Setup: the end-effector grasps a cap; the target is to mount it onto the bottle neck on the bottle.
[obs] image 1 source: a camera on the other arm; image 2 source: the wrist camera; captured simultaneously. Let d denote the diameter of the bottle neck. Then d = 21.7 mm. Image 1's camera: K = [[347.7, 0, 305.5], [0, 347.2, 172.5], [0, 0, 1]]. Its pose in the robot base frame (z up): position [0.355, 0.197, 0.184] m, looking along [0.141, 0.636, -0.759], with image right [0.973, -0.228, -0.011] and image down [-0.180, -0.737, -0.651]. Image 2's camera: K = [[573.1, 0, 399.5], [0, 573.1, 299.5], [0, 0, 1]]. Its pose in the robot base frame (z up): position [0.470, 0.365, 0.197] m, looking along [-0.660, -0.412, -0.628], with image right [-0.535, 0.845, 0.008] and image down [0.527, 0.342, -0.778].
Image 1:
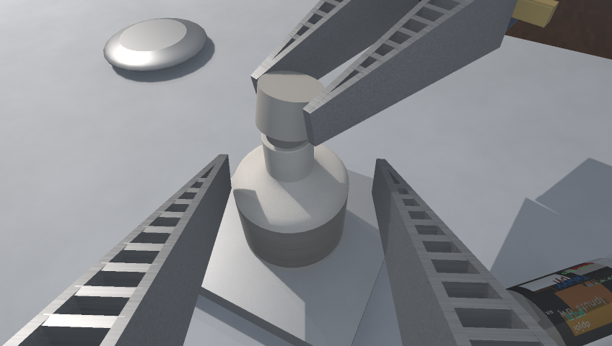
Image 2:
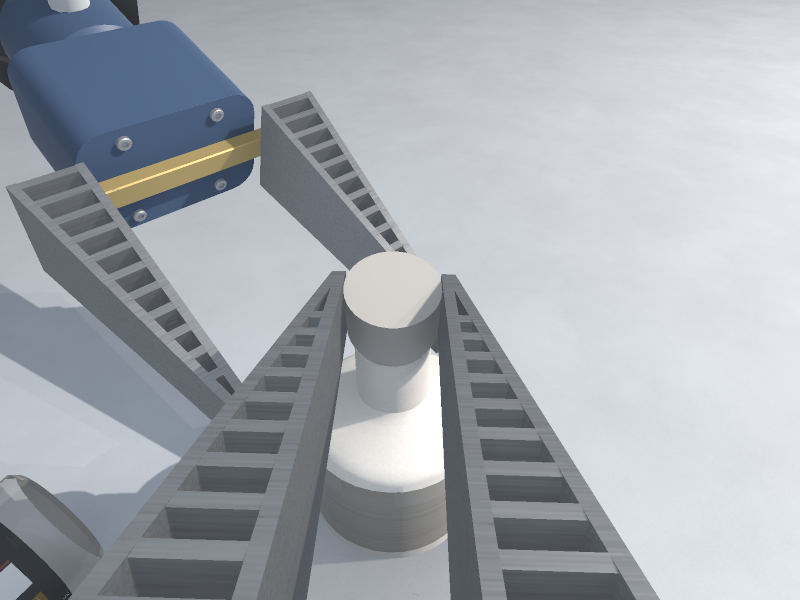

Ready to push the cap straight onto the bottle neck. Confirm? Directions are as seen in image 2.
Not yet. Swing the cap's top 13° away from the camera, pivoting on its bottom. Then guide it straight on.
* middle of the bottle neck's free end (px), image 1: x=287, y=133
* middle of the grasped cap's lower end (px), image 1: x=286, y=124
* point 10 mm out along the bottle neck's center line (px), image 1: x=286, y=114
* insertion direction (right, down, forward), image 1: [0.01, 0.65, 0.76]
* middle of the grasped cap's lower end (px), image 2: x=392, y=325
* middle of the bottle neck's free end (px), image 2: x=392, y=339
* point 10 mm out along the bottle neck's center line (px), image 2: x=392, y=312
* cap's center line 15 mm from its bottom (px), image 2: x=392, y=291
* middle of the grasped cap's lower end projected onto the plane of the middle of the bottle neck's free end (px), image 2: x=392, y=339
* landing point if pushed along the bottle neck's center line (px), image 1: x=287, y=133
